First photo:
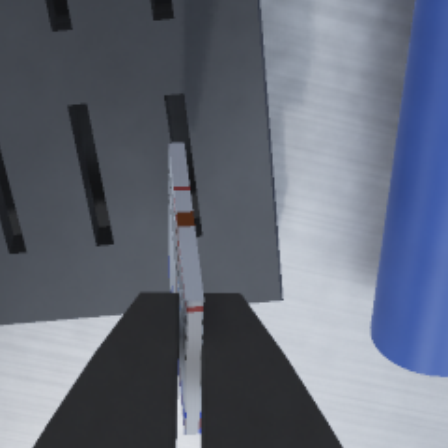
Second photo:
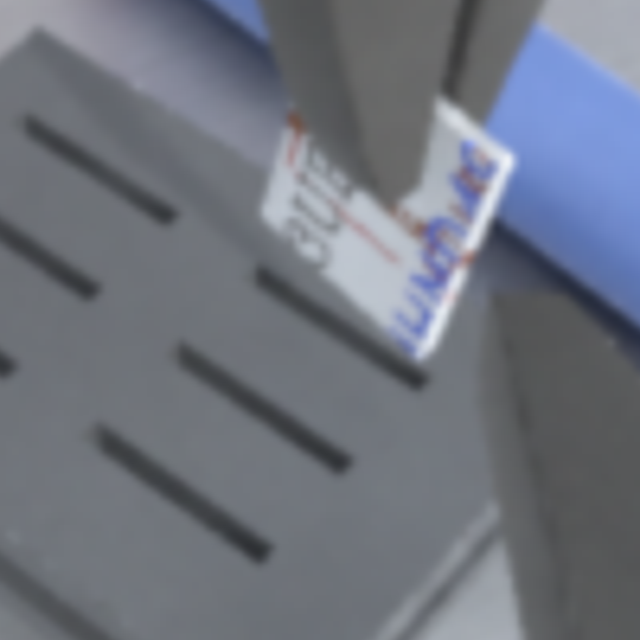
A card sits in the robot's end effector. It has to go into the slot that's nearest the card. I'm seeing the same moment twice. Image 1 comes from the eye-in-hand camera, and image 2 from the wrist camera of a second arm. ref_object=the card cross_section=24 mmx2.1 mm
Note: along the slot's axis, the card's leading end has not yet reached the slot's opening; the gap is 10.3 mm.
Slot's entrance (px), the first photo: [184, 169]
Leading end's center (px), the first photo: [176, 212]
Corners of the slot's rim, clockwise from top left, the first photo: [164, 95], [184, 93], [202, 236], [184, 238]
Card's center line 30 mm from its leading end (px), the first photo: [192, 360]
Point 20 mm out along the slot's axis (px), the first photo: [182, 244]
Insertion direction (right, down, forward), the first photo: [0.01, -0.64, 0.77]
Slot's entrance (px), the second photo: [336, 327]
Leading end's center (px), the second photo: [344, 282]
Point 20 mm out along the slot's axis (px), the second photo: [352, 216]
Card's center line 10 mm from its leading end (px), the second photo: [364, 225]
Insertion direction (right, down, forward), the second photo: [0.00, 0.56, 0.83]
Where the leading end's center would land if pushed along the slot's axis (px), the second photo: [336, 337]
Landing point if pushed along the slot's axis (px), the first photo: [177, 175]

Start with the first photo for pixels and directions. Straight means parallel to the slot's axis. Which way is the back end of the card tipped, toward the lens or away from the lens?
Away from the lens

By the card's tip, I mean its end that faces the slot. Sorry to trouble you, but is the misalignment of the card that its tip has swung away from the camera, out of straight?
No

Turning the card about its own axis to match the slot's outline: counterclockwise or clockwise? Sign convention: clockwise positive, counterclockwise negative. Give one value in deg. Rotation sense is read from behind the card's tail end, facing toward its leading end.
-7

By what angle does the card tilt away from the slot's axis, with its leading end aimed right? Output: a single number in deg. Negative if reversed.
-5

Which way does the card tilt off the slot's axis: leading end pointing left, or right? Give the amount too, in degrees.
Left, 5°

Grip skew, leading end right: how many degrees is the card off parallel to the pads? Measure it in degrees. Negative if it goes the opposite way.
-5

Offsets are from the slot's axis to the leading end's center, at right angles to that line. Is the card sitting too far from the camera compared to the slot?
Yes

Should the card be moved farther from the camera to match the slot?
No

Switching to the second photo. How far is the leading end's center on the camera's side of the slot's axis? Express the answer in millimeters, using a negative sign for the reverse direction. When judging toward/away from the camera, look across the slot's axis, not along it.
1

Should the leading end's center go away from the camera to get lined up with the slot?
Yes
